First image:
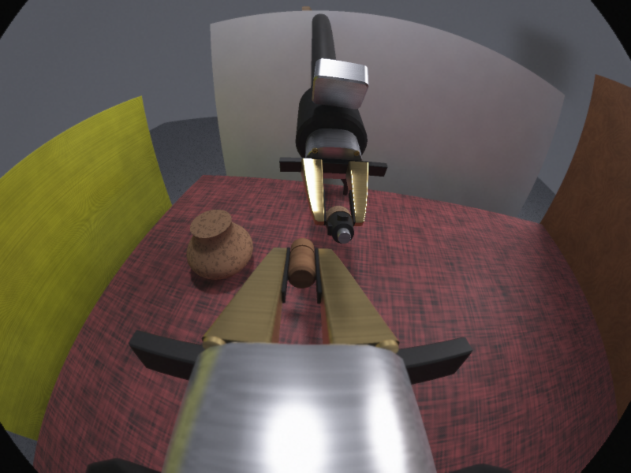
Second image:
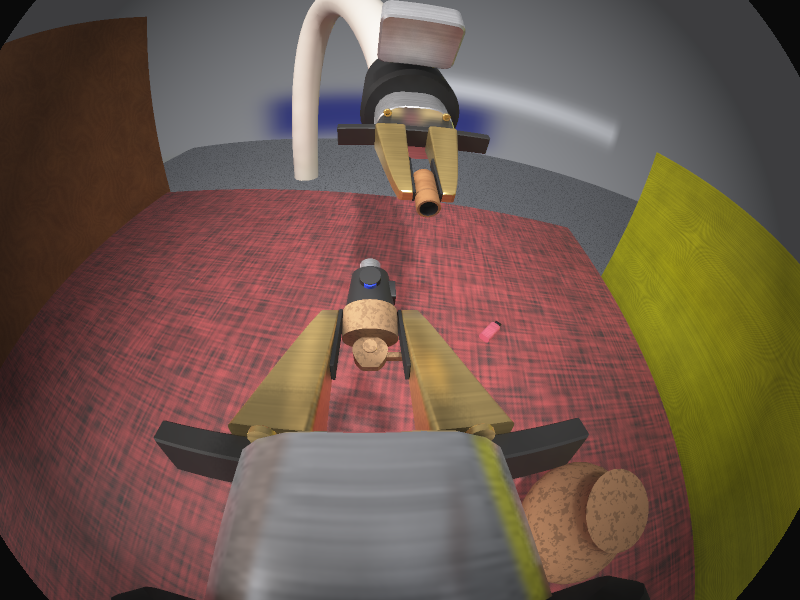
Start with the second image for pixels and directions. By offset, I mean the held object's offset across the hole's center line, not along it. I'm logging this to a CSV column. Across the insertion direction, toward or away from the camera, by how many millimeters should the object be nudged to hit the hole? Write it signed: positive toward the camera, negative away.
3.5
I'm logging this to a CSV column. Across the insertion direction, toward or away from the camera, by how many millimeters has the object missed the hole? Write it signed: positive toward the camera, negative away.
-3.5
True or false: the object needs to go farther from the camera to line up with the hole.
False
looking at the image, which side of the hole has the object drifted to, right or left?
left
